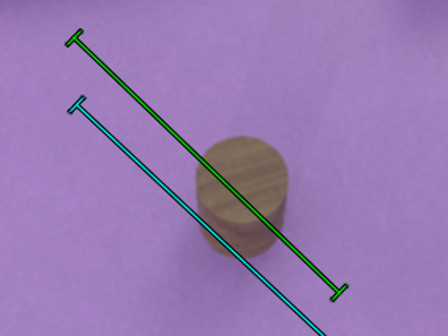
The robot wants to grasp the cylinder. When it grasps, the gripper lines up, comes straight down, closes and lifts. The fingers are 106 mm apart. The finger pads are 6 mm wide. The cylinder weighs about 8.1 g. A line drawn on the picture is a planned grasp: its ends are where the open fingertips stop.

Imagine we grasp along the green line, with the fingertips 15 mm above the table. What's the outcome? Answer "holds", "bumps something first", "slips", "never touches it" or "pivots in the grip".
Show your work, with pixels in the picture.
Open fingertips: (74, 37) and (339, 292)
Way in: clear.
The fingers overlap it by 15 mm from their tips.
Width at the pads: 23 mm
Once gripped, the pads press on it head-on.
Weight: about 8.1 g
Center of mass: (241, 199), 0 mm horizontally from the middle of where it's gripped
The pads can hold that.
Answer: holds
